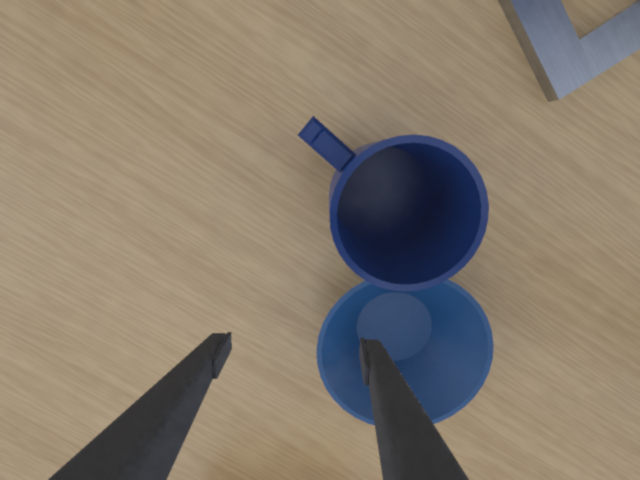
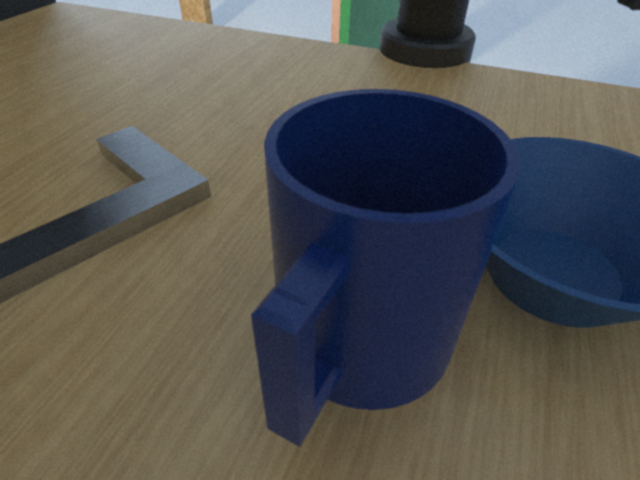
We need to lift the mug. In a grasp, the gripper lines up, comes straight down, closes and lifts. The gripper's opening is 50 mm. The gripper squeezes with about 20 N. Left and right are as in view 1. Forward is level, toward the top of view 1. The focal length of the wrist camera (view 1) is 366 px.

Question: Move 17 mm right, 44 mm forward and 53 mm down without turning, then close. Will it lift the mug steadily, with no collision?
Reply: Yes.
